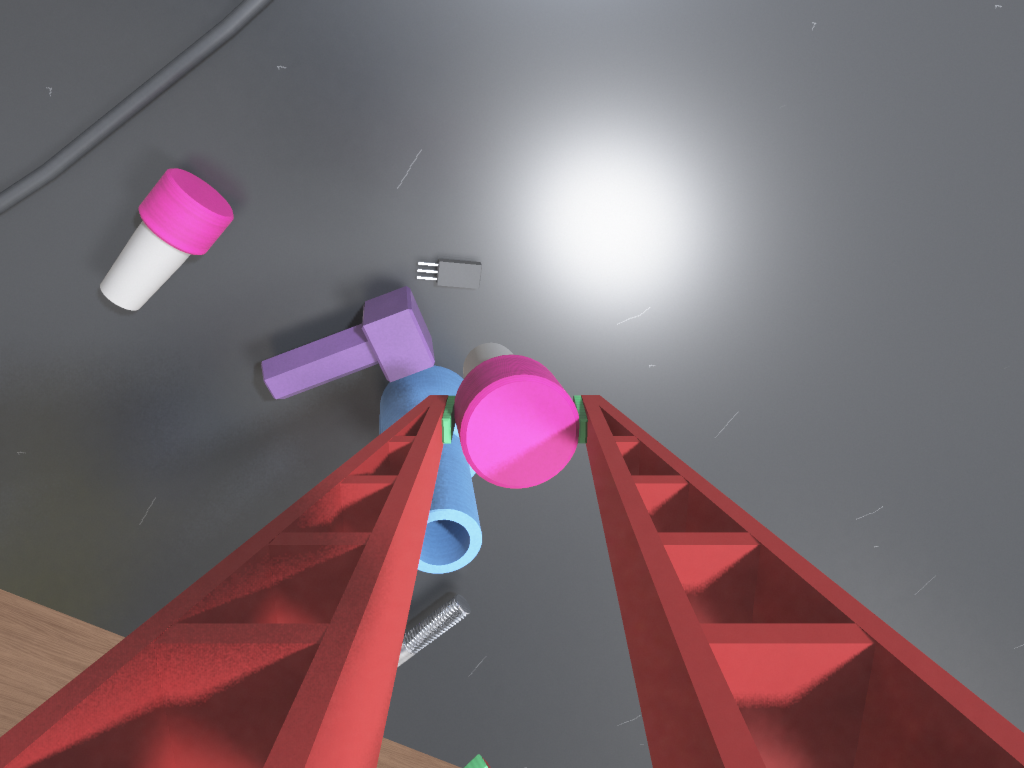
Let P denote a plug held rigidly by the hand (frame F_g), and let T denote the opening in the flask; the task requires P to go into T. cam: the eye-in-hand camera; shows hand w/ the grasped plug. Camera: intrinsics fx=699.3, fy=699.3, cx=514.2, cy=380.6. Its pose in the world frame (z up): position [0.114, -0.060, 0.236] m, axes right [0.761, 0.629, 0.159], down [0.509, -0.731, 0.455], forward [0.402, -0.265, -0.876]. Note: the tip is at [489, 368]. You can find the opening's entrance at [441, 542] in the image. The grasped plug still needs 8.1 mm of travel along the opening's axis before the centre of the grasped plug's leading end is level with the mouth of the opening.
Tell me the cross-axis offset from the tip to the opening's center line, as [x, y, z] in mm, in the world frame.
[26.3, -53.6, 0.0]
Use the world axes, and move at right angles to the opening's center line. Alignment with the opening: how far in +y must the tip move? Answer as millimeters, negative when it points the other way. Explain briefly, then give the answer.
Move right ≈ -19.9 mm, along [0.70, 0.71, 0.00]
Move away from the camera ≈ 56.3 mm, along [0.71, -0.70, 0.00]
y: -19.9 × 0.71 + 56.3 × -0.7 = -53.5 mm
So: -53.5
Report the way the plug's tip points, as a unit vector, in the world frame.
[0.11, -0.14, -0.98]
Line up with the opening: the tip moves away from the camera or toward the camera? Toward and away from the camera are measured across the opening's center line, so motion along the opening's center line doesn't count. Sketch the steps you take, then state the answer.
Tip at [489, 368], opening at [441, 542]
Gap along the axis ≈ 8.1 mm
Pushed straight in, it lands at [485, 354]
Its miss has a component of 176.8 px toward the camera
Scale that way ≈ 3.14 px/mm
Offset = 176.8 / 3.14 = 56.3 mm
So: away
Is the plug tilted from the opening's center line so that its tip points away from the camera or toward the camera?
away
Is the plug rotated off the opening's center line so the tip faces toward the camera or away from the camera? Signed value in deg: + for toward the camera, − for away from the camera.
-10
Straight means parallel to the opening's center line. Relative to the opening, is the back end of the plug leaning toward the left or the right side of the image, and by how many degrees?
Toward the right side, 2 degrees
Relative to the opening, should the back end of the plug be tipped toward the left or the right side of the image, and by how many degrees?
Toward the left side, 2 degrees
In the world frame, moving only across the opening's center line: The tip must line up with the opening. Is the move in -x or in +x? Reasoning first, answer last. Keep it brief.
Move right ≈ -19.9 mm, along [0.70, 0.71, 0.00]
Move away from the camera ≈ 56.3 mm, along [0.71, -0.70, 0.00]
x: -19.9 × 0.7 + 56.3 × 0.71 = 26.0 mm
So: +x
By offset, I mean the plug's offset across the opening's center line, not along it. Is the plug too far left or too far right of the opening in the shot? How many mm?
Right, 19.9 mm
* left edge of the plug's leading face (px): [463, 373]
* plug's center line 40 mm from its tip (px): [518, 428]
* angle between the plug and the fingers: 10°
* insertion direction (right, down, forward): [-0.16, -0.45, 0.88]
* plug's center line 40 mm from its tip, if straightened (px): [517, 462]
